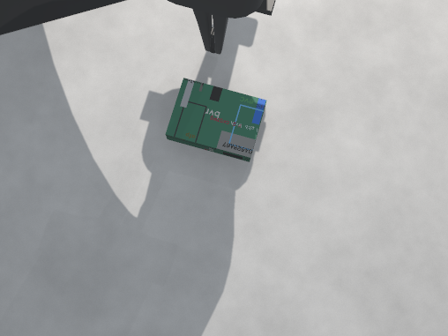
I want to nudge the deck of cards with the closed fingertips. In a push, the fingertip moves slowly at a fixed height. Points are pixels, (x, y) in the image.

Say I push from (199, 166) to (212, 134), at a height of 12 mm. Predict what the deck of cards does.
It slides along with almost no turn.

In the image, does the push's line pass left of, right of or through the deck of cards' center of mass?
Through it

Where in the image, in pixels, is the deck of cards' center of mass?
(216, 119)

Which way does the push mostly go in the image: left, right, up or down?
up
